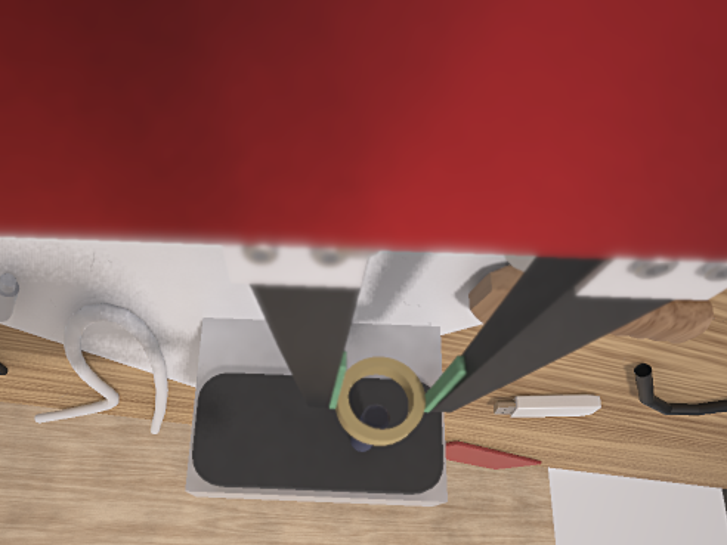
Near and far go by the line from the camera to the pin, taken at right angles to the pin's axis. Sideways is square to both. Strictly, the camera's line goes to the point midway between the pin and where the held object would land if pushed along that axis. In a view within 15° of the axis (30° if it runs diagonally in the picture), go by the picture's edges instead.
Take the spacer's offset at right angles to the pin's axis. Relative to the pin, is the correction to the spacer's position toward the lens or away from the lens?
Toward the lens
